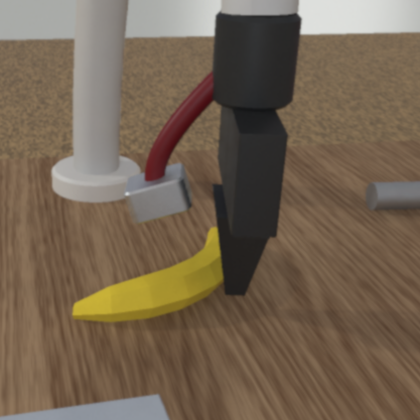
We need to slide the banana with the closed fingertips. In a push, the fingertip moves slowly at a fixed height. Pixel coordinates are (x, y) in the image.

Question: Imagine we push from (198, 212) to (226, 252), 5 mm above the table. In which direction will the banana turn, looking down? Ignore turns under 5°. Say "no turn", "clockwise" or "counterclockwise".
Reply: clockwise
